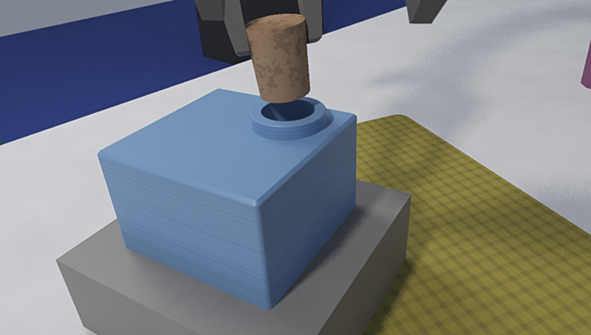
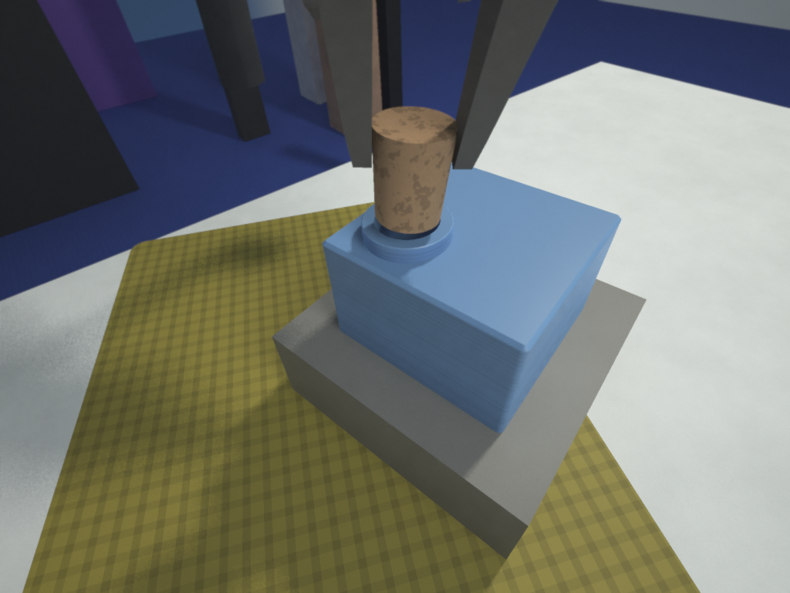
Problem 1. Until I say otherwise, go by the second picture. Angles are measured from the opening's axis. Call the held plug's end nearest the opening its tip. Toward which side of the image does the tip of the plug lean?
Left
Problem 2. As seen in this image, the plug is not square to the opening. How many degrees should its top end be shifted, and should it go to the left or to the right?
5 degrees, to the left
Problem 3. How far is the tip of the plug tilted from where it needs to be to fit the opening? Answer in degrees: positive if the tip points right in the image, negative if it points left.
-5°
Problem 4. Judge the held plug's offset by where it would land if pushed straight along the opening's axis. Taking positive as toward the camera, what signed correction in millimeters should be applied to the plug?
-6.2 mm
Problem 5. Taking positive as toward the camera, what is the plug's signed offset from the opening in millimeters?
+6.2 mm
